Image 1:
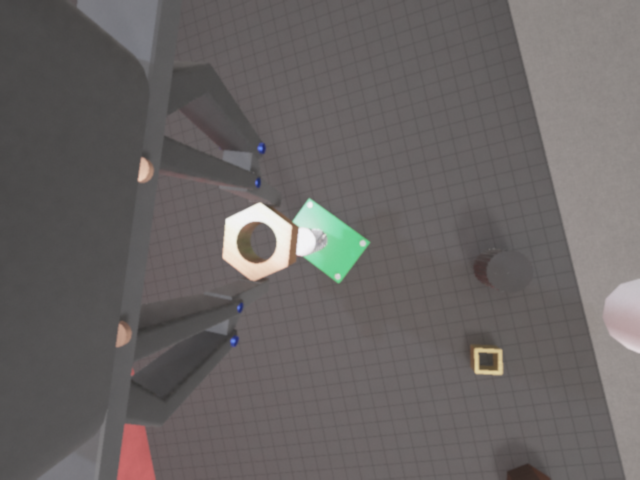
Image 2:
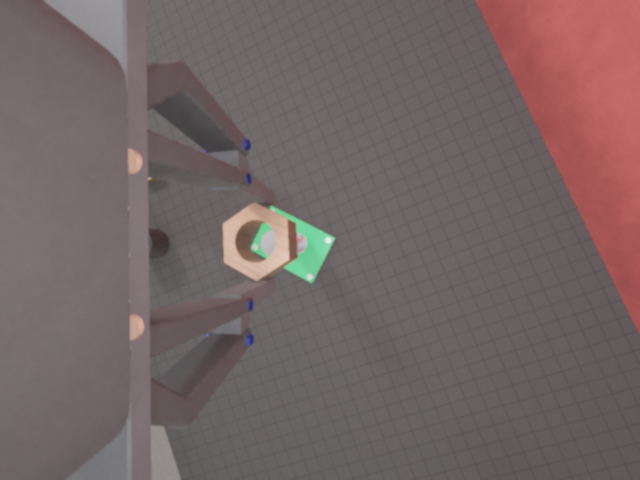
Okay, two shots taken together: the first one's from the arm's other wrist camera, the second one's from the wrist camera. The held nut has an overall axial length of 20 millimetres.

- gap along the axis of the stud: 45.2 mm
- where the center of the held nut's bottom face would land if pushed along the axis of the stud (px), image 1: (287, 239)
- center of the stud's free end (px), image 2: (273, 242)
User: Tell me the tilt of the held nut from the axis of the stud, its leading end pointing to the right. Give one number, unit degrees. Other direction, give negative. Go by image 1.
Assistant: 0
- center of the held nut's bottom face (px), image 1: (268, 240)
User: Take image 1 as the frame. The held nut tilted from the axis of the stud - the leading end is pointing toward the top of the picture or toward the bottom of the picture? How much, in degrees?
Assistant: 1° up
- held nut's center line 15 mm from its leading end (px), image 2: (258, 241)
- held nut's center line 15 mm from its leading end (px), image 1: (259, 241)
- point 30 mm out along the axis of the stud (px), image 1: (292, 242)
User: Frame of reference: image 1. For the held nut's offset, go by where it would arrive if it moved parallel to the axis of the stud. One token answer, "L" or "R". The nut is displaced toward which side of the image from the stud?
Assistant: L
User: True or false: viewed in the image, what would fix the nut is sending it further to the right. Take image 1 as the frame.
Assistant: True
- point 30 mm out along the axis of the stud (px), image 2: (259, 242)
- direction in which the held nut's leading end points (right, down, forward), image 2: [0.17, 0.04, 0.98]
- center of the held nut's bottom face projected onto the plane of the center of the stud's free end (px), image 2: (287, 242)
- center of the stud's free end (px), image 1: (301, 241)
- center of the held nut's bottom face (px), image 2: (268, 242)
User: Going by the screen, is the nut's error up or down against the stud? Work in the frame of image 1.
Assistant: The error is up on the screen.
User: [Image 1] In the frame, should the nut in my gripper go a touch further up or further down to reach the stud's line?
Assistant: down
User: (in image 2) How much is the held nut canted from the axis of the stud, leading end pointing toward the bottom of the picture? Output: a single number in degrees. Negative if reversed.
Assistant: +1
